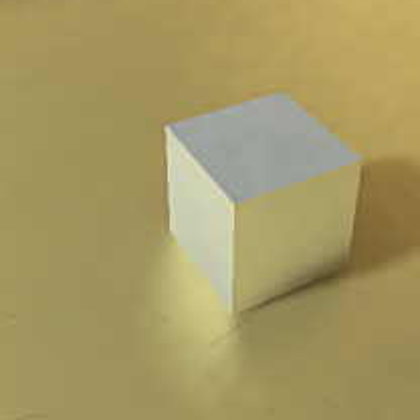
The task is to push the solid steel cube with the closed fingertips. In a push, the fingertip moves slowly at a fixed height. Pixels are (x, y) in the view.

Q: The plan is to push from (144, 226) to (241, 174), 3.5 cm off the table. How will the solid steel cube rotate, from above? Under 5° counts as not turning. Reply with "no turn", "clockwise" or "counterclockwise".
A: no turn
